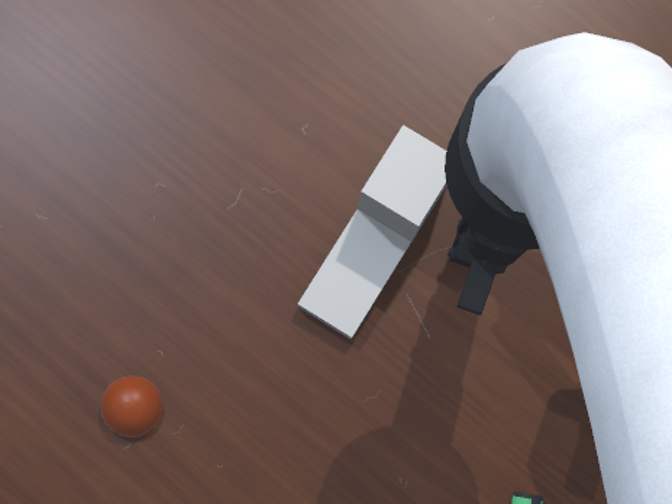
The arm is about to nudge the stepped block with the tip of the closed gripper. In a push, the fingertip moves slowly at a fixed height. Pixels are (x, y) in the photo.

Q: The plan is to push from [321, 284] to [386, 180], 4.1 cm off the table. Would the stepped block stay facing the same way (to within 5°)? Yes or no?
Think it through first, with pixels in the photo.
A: In the photo, it goes mostly up.
The center of mass is at [393, 208]. Projected to the push's height, it's at [396, 201].
The push's line passes left of the center of mass.
Pushing up, left of the center of mass, turns it clockwise.
Answer: No
